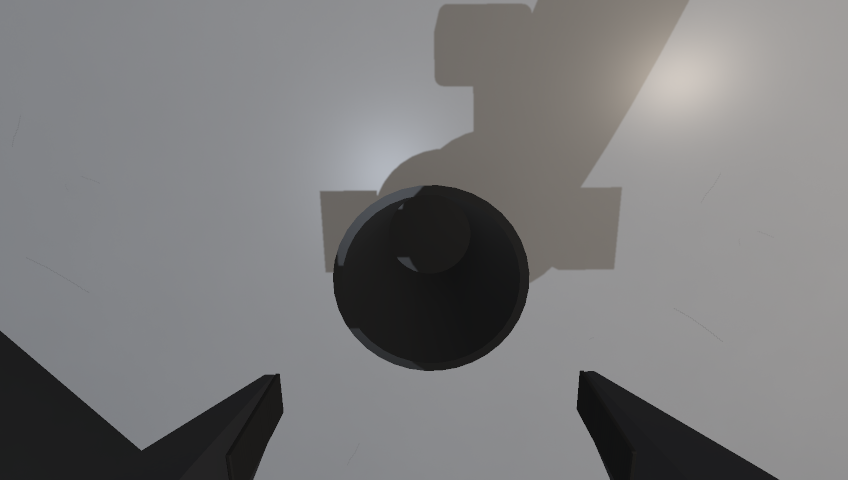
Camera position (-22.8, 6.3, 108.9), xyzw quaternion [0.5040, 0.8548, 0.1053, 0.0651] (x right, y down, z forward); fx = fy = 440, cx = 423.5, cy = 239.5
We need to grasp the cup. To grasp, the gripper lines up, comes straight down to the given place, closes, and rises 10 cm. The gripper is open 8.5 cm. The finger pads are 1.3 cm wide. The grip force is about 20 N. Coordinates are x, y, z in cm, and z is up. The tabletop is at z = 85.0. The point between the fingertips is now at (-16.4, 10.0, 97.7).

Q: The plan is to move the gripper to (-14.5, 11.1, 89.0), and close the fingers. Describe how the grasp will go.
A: It slips out as the fingers close.

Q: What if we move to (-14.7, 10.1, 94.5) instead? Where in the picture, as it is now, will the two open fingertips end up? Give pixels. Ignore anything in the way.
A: (292, 379) and (524, 376)

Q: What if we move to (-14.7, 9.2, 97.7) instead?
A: (232, 426) and (521, 423)
